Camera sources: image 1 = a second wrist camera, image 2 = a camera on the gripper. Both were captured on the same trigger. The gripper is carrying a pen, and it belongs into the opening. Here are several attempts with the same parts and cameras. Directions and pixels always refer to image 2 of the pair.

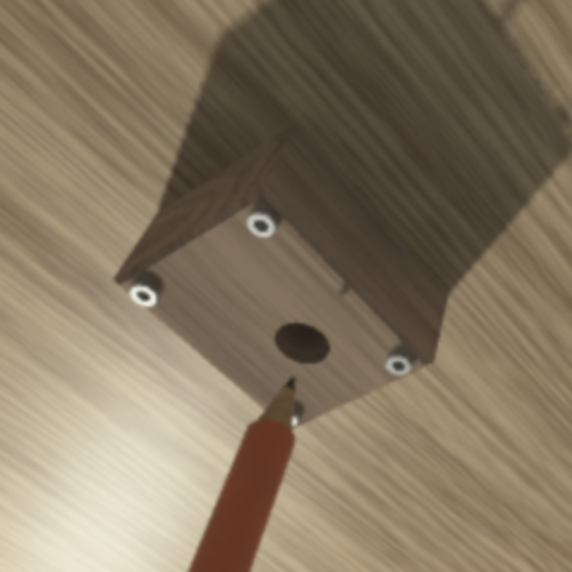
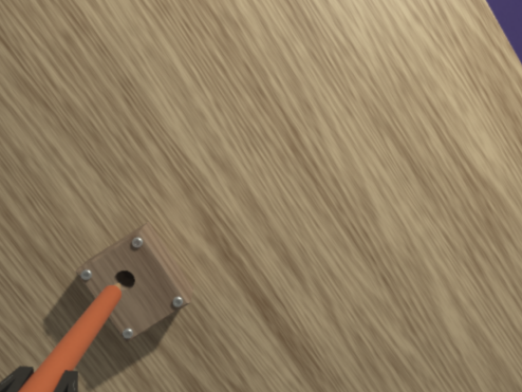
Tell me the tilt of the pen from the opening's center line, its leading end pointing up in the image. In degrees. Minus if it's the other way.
0
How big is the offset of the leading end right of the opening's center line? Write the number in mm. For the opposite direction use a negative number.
-0.1
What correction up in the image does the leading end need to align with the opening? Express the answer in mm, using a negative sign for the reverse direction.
-1.6
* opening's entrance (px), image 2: [124, 280]

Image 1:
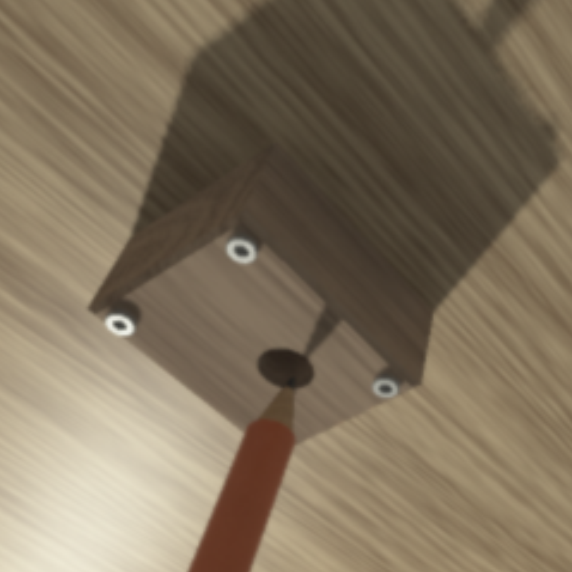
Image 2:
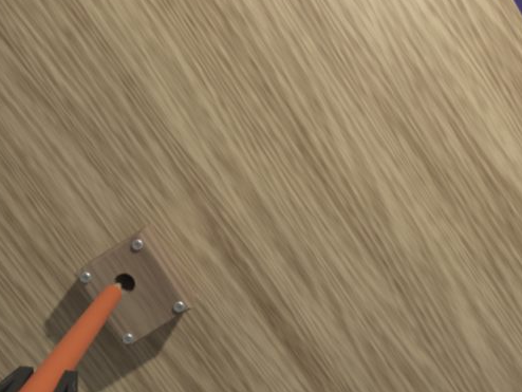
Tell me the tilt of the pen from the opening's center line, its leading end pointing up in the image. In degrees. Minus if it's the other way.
0
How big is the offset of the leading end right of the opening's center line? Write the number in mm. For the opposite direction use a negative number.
-1.8
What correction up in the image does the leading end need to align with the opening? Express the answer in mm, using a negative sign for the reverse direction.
-1.0
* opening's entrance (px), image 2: [124, 283]

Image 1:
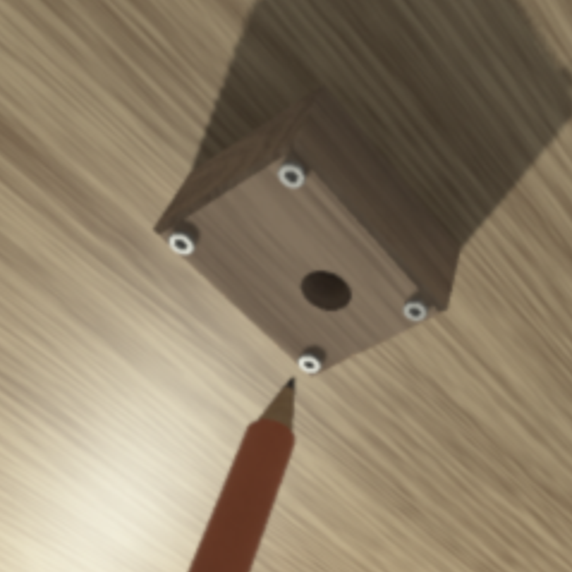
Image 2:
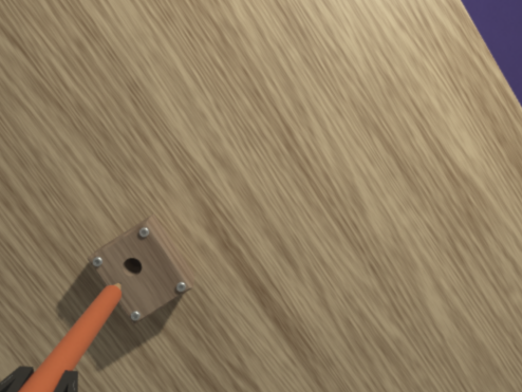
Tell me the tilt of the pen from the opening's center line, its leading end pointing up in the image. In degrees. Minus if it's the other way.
0
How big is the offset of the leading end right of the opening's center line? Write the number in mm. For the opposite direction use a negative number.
0.0
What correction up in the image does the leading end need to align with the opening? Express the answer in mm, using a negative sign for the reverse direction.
0.0
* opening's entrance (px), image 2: [132, 267]

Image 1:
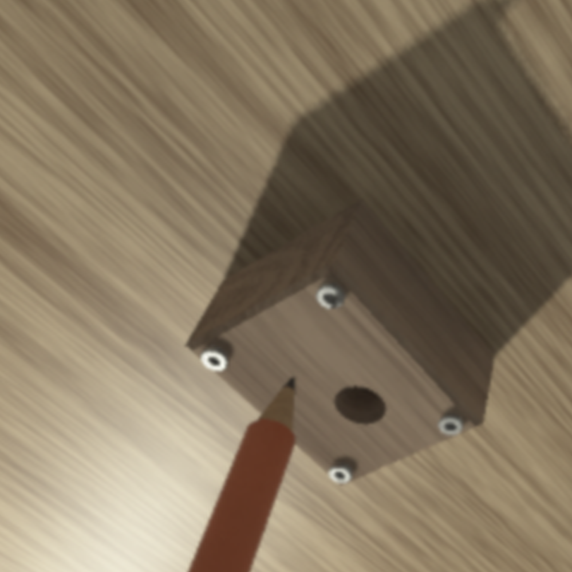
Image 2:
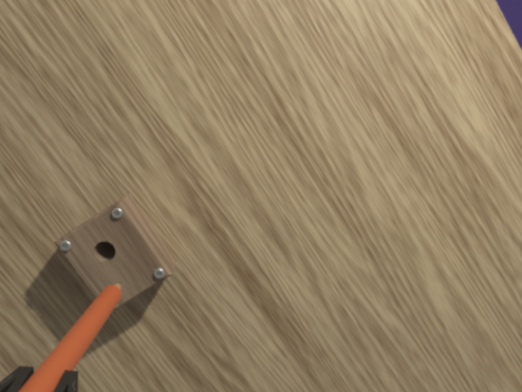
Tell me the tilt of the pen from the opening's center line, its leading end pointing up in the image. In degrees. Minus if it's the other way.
-2
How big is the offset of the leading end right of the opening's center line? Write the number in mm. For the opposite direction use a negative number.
+10.5
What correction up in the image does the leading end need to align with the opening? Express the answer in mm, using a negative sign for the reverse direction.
+16.2
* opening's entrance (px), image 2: [104, 251]

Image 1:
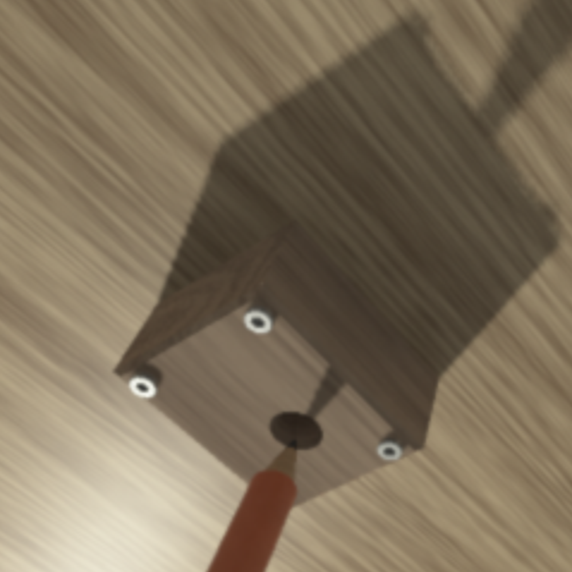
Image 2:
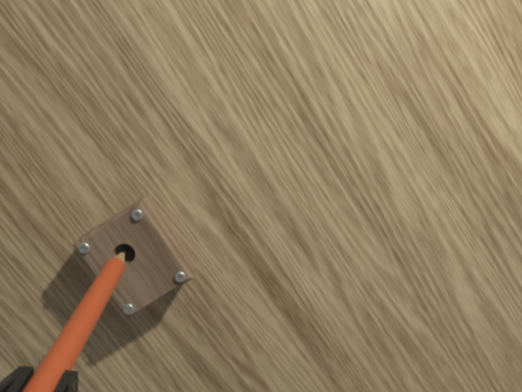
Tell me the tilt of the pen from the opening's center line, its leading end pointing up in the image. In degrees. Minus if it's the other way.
+8
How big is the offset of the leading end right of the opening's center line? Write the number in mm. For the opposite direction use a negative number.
+0.4
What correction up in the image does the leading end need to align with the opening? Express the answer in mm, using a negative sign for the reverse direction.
-2.1
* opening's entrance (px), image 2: [124, 254]

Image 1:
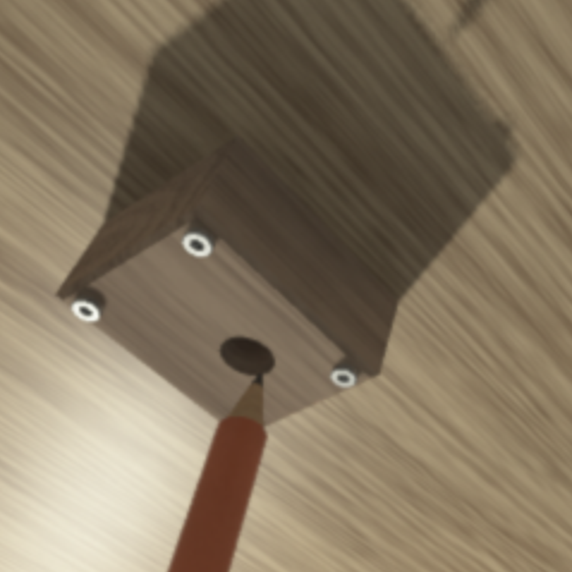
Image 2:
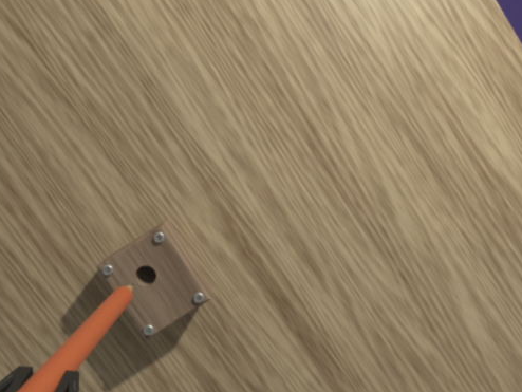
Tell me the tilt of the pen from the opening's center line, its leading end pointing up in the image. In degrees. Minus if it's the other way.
+2
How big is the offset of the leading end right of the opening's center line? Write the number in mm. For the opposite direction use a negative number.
-6.0
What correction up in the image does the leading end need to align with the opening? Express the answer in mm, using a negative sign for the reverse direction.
+2.8
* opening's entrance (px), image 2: [145, 275]
